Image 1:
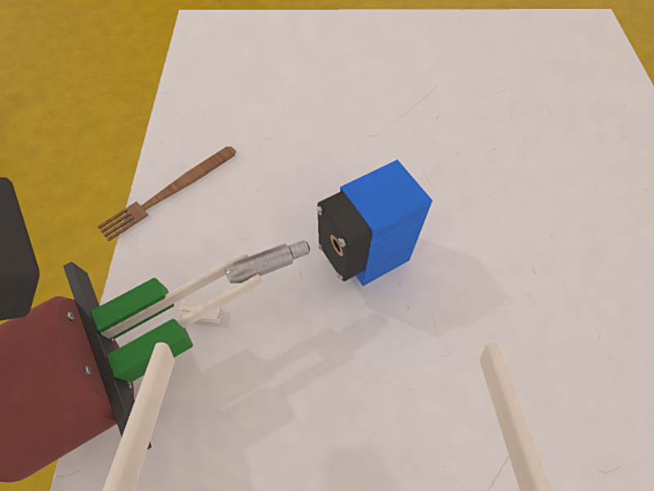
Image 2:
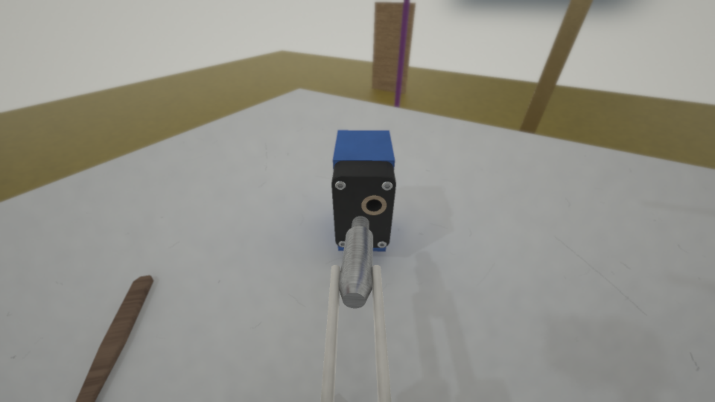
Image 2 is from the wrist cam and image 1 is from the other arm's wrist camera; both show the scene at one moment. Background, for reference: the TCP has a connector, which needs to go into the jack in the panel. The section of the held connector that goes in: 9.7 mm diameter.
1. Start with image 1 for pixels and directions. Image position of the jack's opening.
[336, 245]

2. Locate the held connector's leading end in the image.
[307, 246]

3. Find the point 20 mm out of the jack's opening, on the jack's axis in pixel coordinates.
[310, 259]

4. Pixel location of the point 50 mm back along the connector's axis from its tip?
[234, 273]

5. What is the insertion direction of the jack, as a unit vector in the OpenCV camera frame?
[0.86, -0.44, 0.25]

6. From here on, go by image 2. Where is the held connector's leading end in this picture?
[360, 221]

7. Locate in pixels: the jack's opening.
[374, 205]

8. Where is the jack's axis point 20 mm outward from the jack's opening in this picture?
[375, 227]

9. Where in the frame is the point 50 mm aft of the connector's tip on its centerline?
[354, 291]

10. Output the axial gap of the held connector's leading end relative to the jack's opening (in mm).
17.3 mm

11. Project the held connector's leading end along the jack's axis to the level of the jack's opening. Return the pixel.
[360, 202]

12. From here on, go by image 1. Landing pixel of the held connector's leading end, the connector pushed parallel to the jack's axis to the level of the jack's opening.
[330, 234]

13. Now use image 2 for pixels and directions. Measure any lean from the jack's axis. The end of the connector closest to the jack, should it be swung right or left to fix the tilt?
It should be swung left.

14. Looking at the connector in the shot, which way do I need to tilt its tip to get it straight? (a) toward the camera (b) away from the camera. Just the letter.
a

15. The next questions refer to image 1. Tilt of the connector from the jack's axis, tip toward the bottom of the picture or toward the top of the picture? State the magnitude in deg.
down, 5.8 deg

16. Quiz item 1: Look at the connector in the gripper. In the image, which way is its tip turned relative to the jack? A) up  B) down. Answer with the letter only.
B

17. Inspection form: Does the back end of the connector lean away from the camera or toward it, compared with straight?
The back end leans 5.8° toward the camera.

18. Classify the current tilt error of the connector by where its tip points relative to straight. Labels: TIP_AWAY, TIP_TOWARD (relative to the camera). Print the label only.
TIP_AWAY
